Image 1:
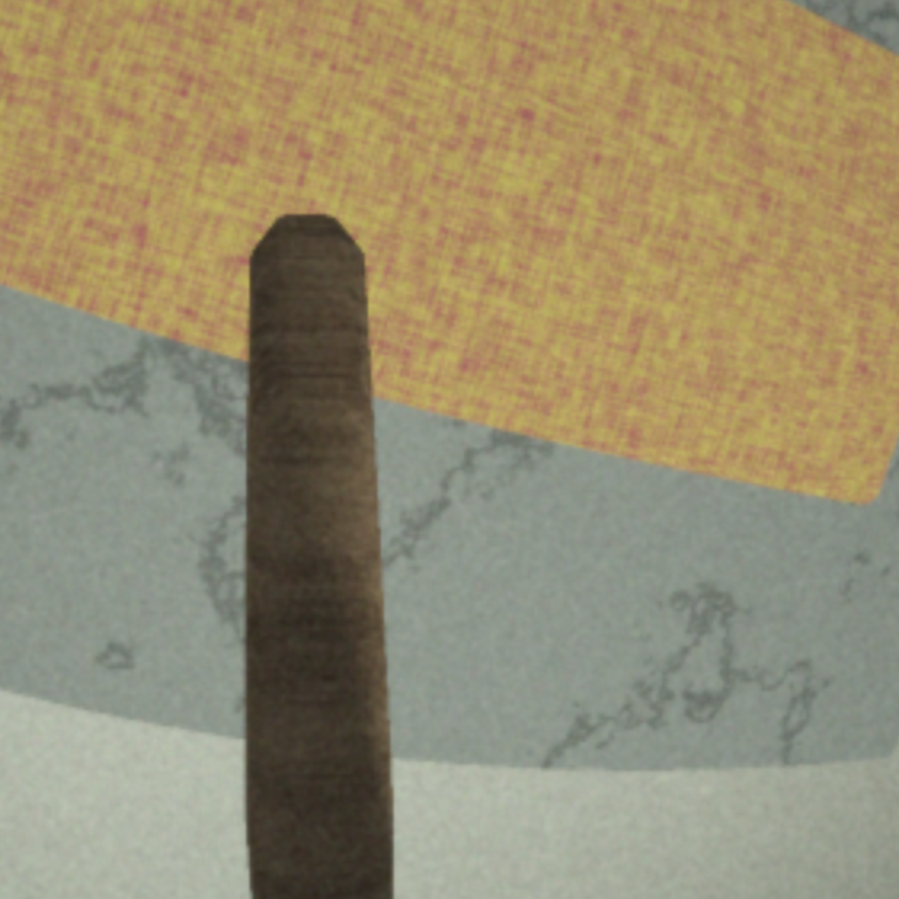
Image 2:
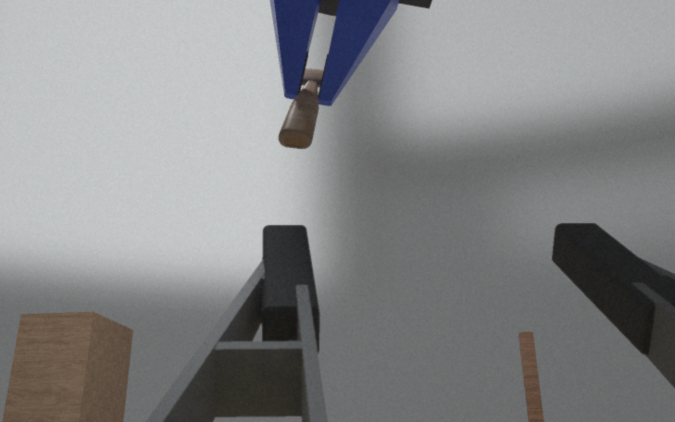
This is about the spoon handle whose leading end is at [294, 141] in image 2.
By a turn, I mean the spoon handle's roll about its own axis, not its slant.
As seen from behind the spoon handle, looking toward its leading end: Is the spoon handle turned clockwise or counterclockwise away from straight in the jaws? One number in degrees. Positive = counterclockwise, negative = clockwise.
-4
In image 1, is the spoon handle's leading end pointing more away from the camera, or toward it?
away
